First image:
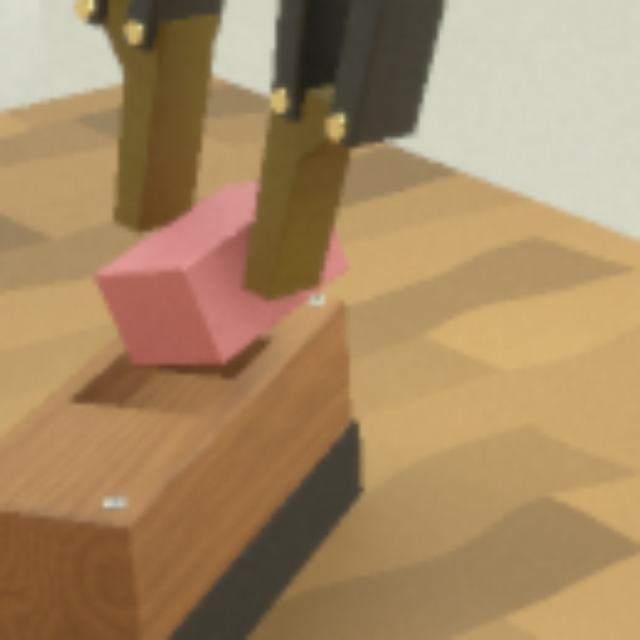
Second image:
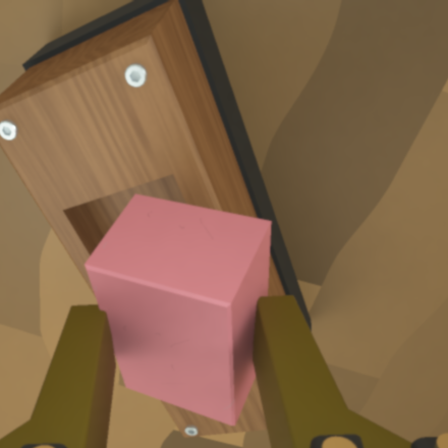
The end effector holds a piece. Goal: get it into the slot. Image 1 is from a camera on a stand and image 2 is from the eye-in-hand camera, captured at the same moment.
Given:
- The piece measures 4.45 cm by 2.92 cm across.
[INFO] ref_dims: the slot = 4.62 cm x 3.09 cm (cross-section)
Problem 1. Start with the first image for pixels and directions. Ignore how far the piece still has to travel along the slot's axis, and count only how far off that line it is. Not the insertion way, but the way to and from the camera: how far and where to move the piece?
6 mm farther from the camera

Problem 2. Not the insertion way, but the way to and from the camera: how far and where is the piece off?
6 mm too close to the camera

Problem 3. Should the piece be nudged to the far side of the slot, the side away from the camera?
Yes

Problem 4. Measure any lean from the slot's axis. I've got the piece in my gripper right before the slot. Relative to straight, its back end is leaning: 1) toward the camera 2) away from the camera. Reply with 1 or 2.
2

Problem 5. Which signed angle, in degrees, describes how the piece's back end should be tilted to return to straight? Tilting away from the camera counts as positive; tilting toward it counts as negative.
-4°

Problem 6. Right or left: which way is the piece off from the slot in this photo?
It's off to the right.

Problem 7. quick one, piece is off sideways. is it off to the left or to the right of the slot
to the right

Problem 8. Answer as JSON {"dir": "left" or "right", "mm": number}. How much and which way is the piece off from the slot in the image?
{"dir": "right", "mm": 16}

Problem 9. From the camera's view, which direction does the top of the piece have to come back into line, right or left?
Right

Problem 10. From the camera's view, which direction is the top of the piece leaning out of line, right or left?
Left

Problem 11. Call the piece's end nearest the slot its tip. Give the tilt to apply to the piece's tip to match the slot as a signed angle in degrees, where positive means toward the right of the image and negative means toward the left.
-18°
